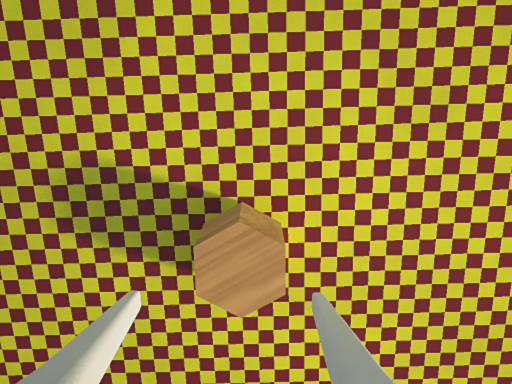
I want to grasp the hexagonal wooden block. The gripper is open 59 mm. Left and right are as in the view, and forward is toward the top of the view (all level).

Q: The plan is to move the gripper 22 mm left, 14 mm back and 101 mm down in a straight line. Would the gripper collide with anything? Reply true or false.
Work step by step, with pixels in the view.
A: Path of the gripper's tip: (226, 299) to (205, 235)
Height above the table: 88 mm to -13 mm
After 53 mm, a finger hits the hexagonal wooden block at (273, 262).
Answer: true
